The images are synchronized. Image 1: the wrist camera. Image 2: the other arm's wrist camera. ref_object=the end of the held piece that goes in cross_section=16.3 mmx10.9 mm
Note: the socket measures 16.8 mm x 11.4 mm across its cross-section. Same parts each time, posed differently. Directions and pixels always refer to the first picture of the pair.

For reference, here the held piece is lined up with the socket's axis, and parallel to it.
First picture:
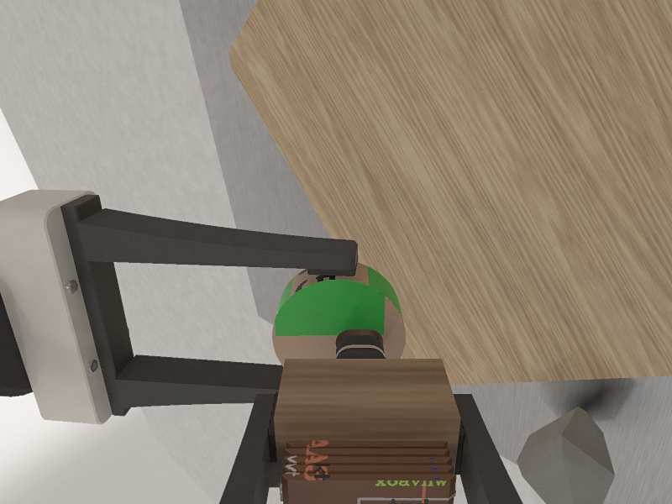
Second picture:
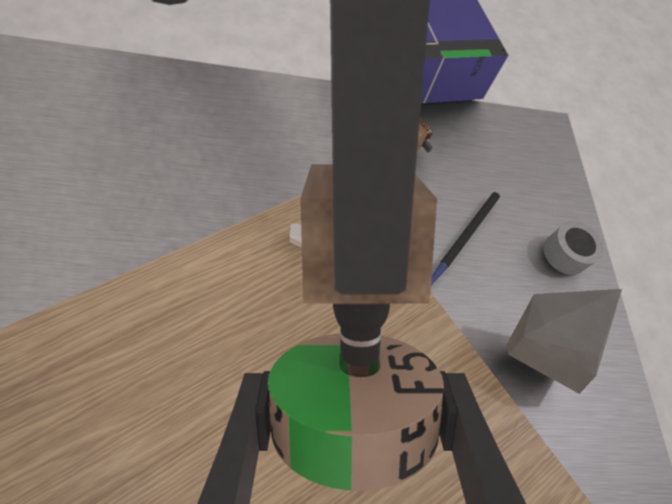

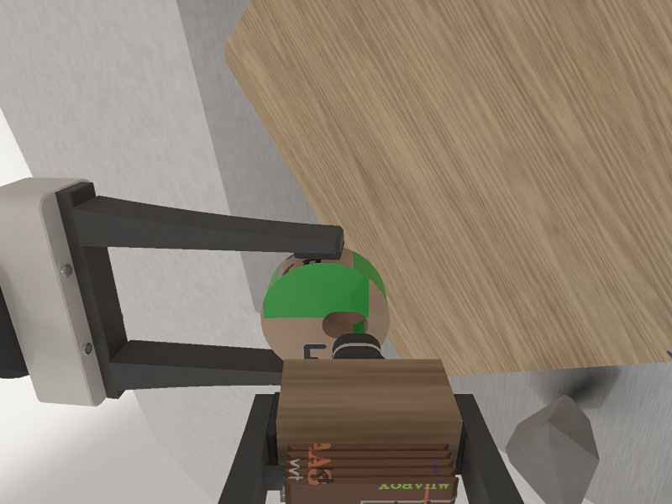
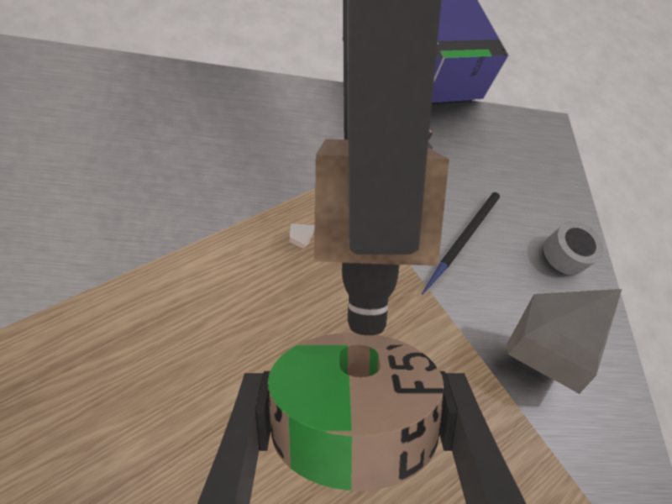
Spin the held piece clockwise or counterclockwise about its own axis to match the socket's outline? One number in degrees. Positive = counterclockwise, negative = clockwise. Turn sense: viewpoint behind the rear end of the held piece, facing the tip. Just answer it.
+1.4
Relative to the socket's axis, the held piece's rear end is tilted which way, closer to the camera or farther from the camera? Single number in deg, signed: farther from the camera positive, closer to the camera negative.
+1.8
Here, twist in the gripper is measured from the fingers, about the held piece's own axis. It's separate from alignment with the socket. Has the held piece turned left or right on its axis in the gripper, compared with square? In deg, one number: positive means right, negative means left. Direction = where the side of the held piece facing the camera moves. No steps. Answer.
+1.4
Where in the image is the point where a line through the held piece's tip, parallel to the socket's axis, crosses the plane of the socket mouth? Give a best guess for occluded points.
[355, 329]

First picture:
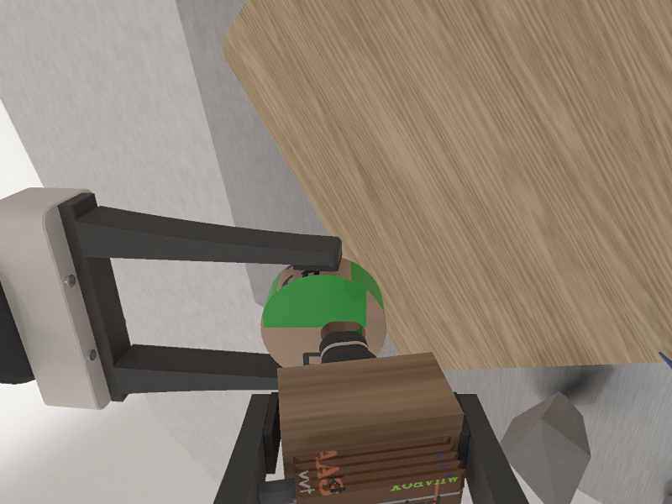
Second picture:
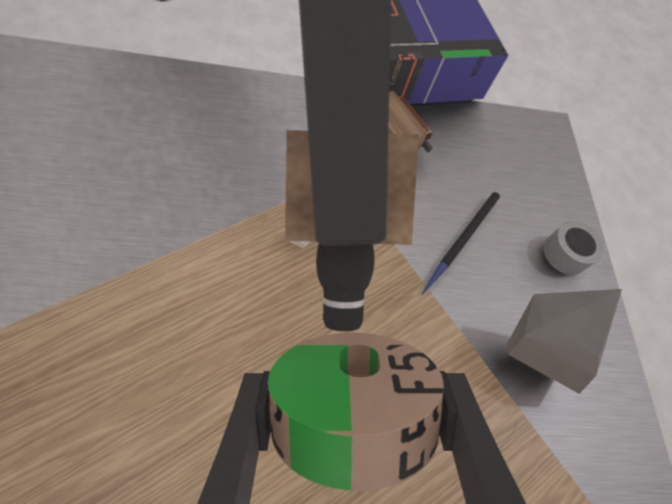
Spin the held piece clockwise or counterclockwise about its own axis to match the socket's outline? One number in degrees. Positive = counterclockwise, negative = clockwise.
0.0
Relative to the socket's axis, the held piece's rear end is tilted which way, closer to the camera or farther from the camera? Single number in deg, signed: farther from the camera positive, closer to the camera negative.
+1.9
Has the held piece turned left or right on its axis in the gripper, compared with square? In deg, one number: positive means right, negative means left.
+0.2
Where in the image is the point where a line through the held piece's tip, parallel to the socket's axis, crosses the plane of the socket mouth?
[342, 323]

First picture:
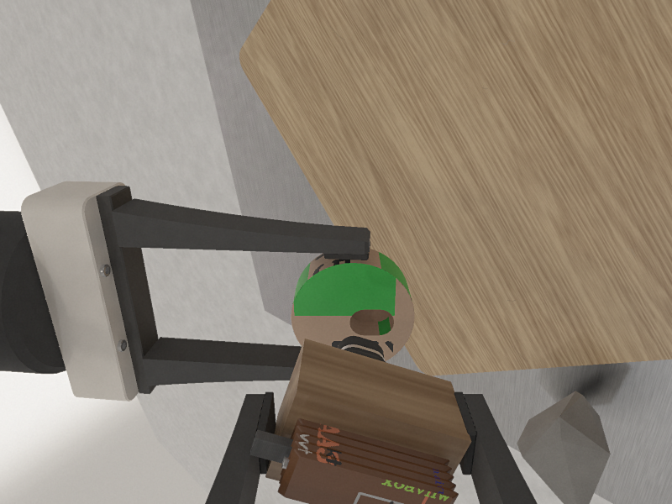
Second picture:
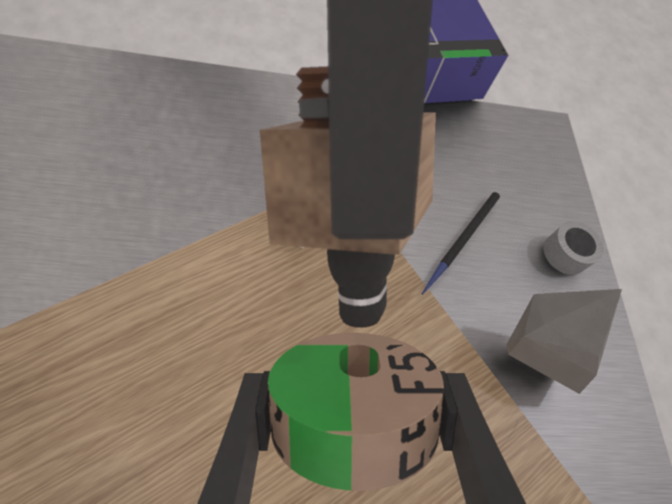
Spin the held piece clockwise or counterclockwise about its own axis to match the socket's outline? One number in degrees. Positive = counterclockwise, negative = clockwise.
+19.0
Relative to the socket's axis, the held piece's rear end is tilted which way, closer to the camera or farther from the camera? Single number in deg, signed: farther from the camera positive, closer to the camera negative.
-2.0
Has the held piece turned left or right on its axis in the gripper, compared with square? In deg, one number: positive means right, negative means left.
+19.0
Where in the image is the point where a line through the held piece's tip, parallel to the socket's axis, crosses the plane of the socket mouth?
[358, 323]

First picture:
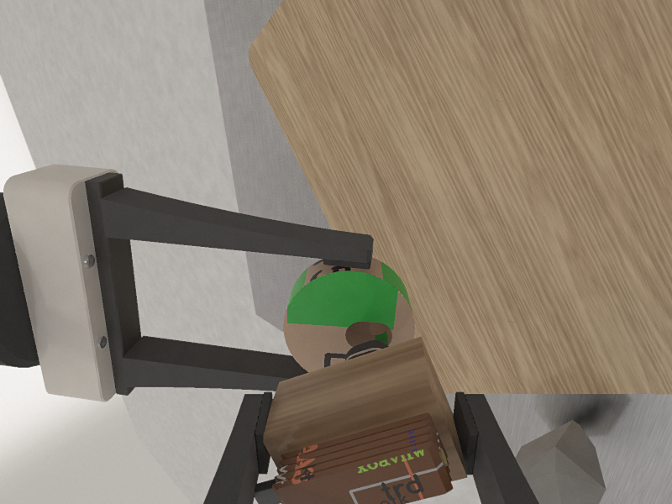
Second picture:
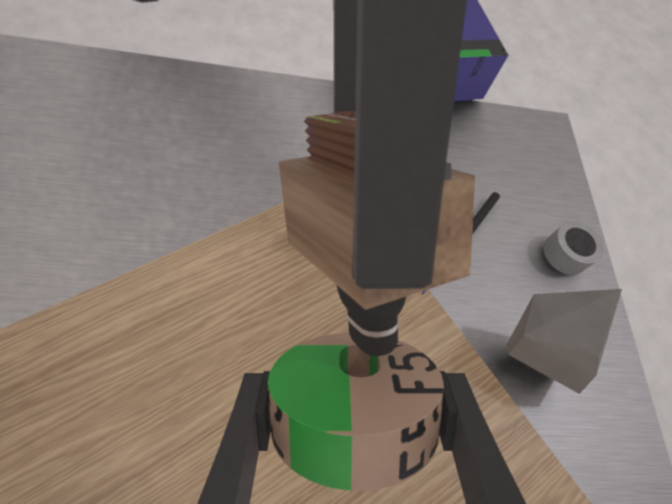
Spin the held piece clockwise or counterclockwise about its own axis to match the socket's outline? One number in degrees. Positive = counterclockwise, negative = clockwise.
-26.4
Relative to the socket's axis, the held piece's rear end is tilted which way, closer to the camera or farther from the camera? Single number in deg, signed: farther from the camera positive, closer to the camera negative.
-4.5
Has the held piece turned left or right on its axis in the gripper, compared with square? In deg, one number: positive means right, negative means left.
-22.4
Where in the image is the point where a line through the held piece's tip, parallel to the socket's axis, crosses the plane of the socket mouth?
[368, 344]
